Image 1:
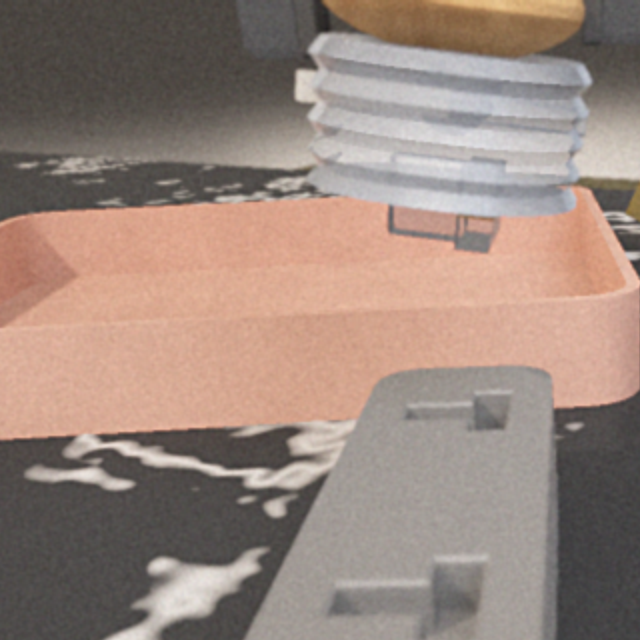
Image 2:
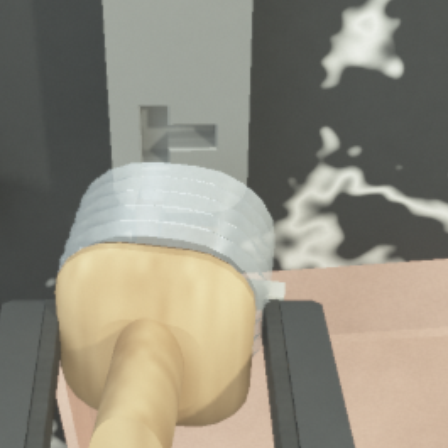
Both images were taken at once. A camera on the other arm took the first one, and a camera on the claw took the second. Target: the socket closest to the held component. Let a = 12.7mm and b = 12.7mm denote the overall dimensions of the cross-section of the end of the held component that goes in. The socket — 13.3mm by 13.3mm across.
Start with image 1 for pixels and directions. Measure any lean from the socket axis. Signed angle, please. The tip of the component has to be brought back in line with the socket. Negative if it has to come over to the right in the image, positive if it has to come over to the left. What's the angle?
-9°
